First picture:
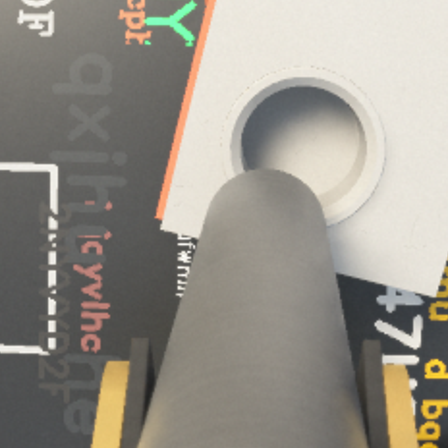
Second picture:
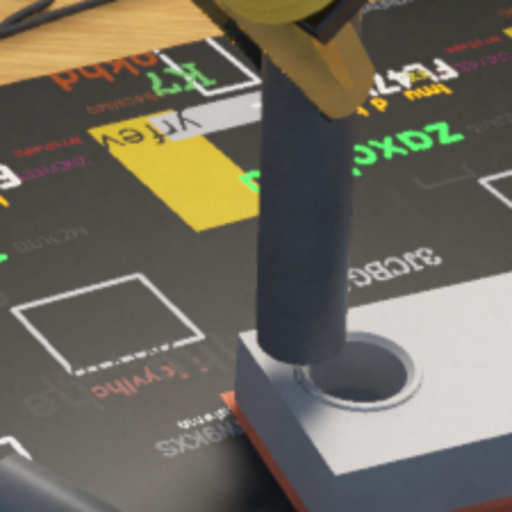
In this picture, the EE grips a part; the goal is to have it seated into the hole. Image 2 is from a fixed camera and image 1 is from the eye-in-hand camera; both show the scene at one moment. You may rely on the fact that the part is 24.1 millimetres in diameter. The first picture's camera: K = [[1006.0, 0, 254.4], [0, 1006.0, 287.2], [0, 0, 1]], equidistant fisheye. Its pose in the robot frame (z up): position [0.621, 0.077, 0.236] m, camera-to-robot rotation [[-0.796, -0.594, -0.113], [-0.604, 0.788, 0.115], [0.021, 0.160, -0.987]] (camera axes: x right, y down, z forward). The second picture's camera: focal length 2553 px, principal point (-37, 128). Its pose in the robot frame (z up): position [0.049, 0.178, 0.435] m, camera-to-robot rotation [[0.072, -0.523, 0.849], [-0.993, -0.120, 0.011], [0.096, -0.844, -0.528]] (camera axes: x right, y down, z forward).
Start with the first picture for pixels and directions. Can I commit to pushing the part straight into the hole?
No. Tilt the part's tail end 2° toward the top of the picture, pivoting on its tip. Move the part 8 mm right and 14 mm toward the top of the picture. Then push it straight in.
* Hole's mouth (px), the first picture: (304, 150)
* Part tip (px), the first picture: (265, 227)
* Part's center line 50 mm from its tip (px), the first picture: (261, 308)
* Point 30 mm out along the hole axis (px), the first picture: (311, 171)
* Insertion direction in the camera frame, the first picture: [0.00, -0.26, 0.97]
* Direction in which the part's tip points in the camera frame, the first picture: [0.02, -0.30, 0.95]
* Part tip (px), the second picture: (300, 336)
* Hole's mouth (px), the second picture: (358, 366)
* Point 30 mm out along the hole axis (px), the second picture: (367, 277)
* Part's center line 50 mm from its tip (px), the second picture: (306, 184)
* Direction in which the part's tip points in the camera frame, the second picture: [0.05, 0.82, 0.57]
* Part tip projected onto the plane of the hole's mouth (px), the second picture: (298, 368)
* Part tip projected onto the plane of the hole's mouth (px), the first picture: (264, 217)
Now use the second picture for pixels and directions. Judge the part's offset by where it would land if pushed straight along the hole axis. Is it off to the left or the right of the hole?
left
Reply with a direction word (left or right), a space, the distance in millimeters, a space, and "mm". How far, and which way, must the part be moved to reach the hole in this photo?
right 16 mm
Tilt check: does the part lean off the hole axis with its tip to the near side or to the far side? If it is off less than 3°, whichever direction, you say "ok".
ok
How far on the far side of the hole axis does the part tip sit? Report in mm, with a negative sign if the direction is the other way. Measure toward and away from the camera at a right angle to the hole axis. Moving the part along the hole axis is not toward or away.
-4
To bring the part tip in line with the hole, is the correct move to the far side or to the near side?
Far side
